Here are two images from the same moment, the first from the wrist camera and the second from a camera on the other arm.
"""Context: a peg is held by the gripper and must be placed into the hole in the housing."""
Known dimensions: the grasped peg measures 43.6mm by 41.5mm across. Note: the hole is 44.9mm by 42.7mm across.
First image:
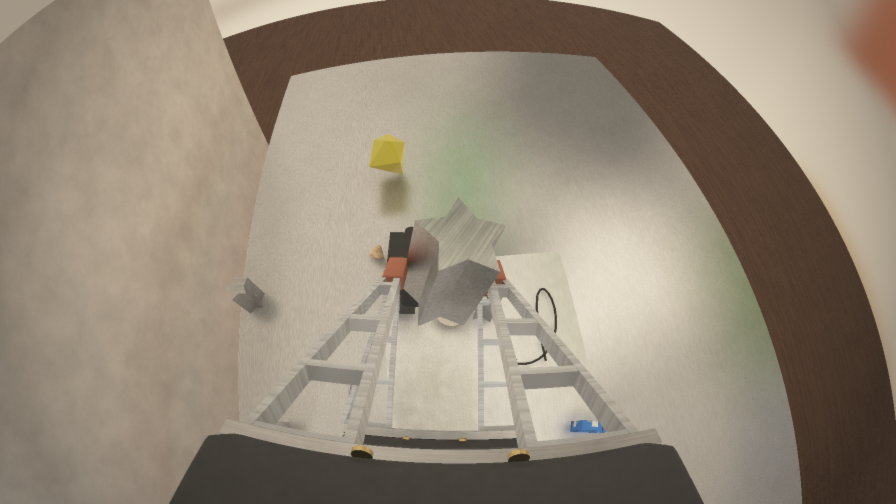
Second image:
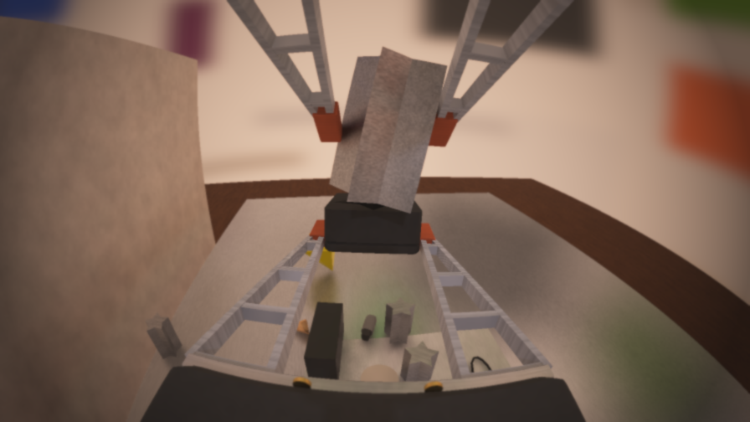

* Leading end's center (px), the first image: (438, 297)
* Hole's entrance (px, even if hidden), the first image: (439, 256)
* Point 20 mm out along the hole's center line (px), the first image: (439, 237)
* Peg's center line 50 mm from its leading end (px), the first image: (457, 251)
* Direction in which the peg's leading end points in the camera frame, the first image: [-0.21, 0.55, 0.81]
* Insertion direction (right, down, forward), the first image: [-0.02, 0.62, 0.79]
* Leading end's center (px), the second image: (374, 195)
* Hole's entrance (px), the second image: (373, 201)
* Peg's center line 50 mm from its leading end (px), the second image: (399, 91)
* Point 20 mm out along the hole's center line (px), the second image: (374, 168)
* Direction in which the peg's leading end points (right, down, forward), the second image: [-0.22, 0.93, 0.28]
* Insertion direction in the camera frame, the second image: [-0.03, 0.97, 0.22]
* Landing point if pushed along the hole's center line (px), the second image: (373, 215)
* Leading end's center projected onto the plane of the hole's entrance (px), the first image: (438, 305)
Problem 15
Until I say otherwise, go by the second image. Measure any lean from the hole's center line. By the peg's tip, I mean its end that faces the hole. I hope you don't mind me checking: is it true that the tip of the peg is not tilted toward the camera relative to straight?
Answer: Yes
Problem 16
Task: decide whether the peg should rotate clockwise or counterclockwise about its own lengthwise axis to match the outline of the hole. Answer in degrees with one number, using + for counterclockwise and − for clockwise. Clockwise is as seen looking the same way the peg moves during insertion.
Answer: 29
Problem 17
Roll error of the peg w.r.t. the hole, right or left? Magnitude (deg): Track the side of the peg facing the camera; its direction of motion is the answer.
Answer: Left, 29 deg
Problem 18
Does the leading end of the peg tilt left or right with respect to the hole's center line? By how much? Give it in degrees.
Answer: Left, 11 deg
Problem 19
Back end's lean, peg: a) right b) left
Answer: a
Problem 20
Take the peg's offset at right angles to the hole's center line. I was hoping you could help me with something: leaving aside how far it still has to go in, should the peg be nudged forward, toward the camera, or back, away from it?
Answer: back
